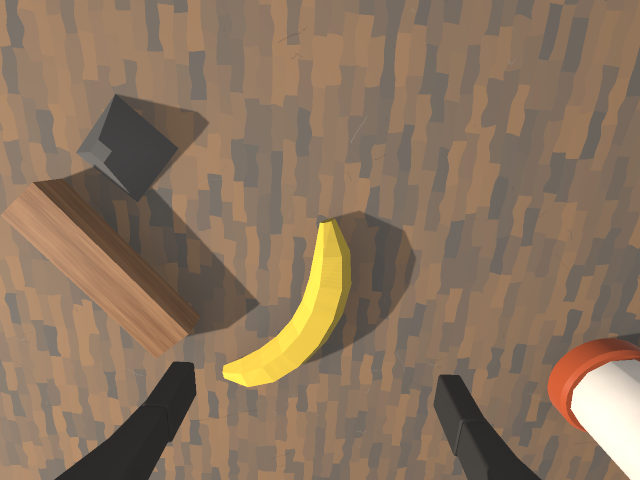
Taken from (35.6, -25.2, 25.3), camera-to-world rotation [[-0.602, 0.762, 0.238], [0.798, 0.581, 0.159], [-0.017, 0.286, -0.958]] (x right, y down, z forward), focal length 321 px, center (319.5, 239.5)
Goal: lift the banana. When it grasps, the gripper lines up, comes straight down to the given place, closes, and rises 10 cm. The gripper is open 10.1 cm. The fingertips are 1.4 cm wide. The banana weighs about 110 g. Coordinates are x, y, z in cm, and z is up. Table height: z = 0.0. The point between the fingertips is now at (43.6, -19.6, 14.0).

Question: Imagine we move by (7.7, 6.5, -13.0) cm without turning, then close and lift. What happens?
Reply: A finger hits the banana on the way in.

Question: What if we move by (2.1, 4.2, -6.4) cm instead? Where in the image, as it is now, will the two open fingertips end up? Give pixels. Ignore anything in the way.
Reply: (273, 364) and (429, 371)

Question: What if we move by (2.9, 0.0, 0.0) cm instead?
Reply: (162, 421) and (390, 432)
